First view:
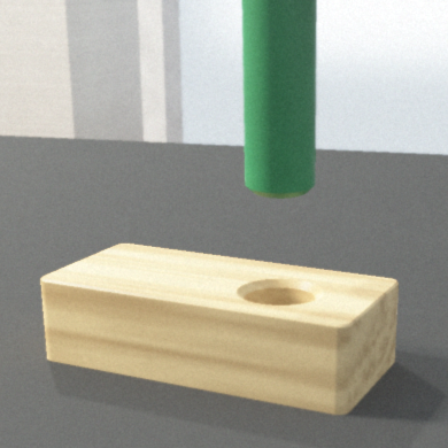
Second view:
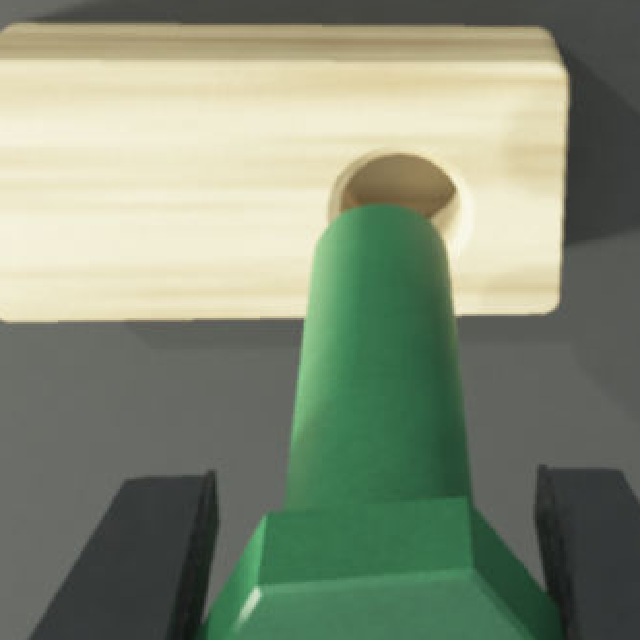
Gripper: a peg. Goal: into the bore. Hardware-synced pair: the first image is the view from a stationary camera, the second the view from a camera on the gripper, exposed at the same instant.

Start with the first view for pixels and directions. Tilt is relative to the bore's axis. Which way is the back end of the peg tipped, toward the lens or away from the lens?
Toward the lens
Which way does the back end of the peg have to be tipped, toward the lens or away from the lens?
Away from the lens
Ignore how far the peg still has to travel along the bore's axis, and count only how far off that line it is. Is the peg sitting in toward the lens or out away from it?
out
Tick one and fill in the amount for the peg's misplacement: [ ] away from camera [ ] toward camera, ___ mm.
Away from camera, 5 mm
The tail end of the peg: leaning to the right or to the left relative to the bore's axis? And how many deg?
1° left
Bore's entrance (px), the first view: (280, 291)
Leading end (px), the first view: (280, 190)
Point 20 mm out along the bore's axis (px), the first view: (280, 217)
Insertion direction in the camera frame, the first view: [-0.02, 0.93, 0.36]
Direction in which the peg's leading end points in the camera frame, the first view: [-0.01, 0.90, 0.44]
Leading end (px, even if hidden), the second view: (381, 258)
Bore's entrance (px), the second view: (400, 215)
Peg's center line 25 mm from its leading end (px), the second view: (380, 362)
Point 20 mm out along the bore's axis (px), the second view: (398, 269)
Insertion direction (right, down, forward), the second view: [-0.08, -0.39, 0.92]
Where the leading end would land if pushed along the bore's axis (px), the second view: (386, 188)
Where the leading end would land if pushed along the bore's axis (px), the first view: (279, 285)
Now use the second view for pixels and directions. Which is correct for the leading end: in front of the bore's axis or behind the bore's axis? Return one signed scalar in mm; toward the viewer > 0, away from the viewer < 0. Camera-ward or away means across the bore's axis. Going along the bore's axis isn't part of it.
4
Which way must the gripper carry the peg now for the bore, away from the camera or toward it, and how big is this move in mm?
Away from the camera, 4 mm.
